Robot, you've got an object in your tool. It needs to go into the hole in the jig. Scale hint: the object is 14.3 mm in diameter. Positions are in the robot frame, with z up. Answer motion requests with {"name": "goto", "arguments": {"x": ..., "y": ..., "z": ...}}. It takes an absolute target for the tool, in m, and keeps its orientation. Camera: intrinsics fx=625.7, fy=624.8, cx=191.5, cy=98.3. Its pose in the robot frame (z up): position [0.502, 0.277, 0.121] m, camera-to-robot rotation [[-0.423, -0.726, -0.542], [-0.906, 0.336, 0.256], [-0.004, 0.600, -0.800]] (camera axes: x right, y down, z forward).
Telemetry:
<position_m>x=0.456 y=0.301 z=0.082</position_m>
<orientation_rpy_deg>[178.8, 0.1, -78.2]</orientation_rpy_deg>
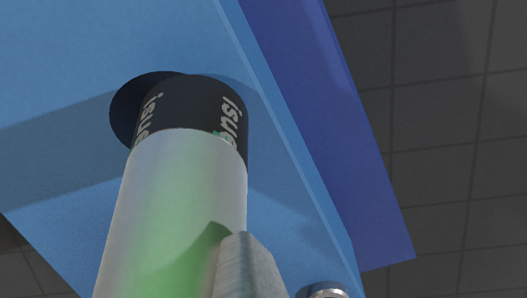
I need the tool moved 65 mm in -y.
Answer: {"name": "goto", "arguments": {"x": 0.456, "y": 0.236, "z": 0.082}}
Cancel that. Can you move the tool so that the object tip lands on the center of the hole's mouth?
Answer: {"name": "goto", "arguments": {"x": 0.456, "y": 0.305, "z": 0.080}}
